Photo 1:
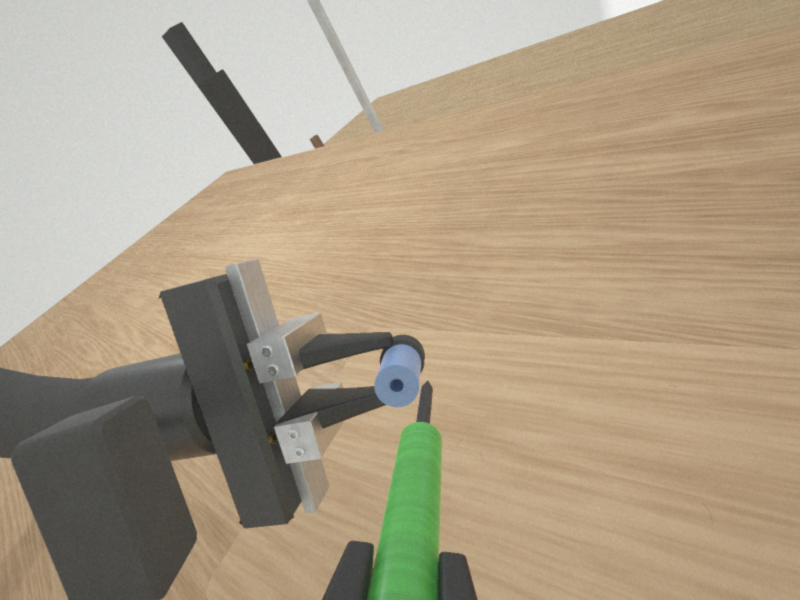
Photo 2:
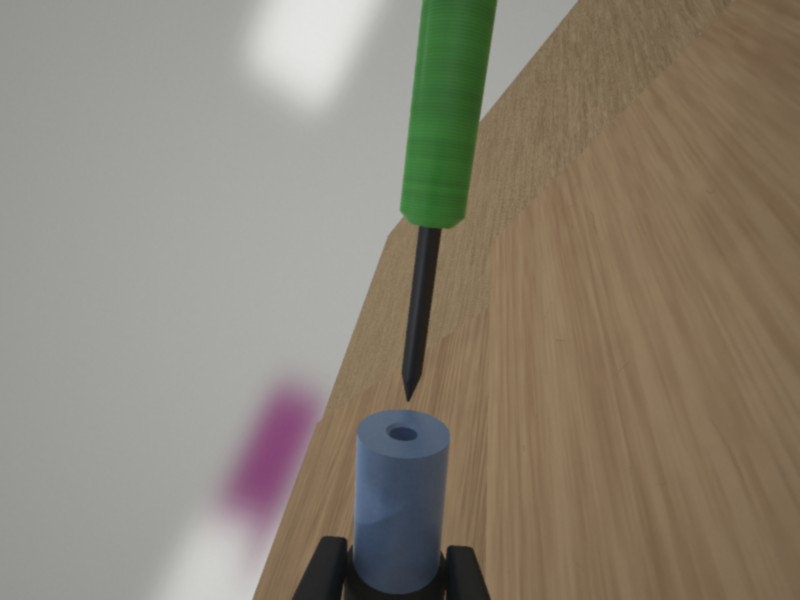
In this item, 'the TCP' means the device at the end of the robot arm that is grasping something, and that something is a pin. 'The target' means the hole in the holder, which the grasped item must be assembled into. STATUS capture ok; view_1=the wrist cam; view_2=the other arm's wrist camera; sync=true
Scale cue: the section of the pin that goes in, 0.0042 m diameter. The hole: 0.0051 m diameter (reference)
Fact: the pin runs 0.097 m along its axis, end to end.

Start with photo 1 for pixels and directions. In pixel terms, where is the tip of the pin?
(427, 381)
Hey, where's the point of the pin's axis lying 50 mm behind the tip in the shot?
(417, 468)
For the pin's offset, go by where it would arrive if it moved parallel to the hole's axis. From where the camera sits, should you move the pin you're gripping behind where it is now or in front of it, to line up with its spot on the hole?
Behind
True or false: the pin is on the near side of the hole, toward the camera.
True
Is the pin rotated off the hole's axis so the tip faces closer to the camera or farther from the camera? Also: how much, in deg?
closer, 4°
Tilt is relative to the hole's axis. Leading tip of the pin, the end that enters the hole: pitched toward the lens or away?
Toward the lens
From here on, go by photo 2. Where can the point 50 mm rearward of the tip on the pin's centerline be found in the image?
(440, 145)
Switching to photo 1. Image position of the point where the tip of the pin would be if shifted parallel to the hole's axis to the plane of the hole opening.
(427, 381)
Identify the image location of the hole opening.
(396, 386)
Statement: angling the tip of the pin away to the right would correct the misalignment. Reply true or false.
false
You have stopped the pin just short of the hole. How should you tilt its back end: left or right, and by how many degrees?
Right, 2°
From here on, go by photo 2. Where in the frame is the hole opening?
(403, 431)
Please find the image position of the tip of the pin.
(408, 401)
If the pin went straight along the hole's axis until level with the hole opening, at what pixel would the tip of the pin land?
(408, 401)
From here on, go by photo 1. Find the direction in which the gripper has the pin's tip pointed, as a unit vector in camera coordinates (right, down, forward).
[0.11, -0.25, 0.96]
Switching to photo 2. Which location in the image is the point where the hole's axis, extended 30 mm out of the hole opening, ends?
(413, 264)
